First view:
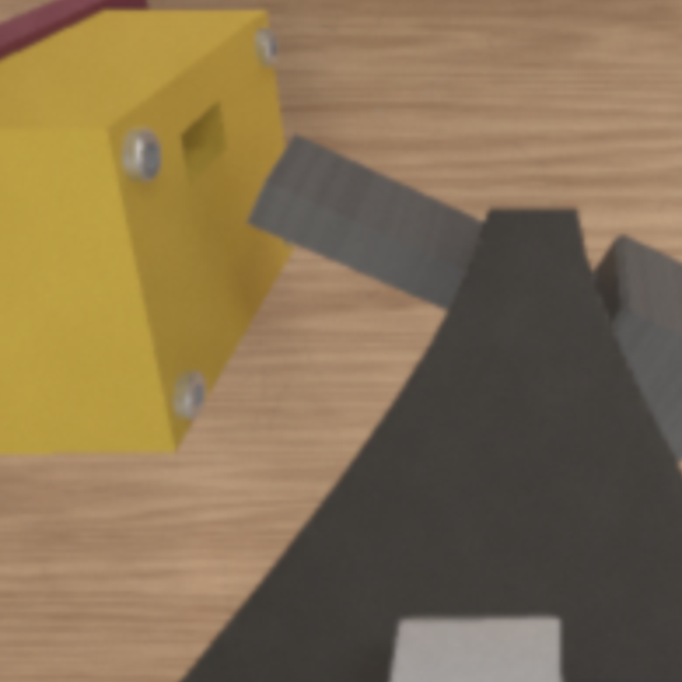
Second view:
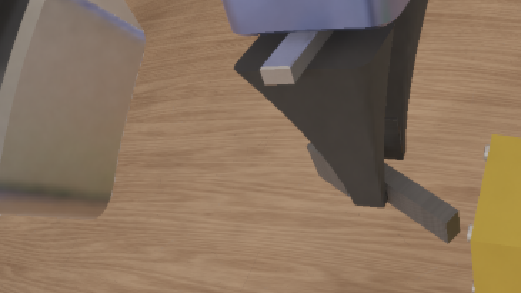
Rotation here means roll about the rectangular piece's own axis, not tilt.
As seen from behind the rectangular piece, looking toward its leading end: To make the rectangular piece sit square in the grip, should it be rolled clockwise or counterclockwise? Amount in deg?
Counterclockwise, 6°
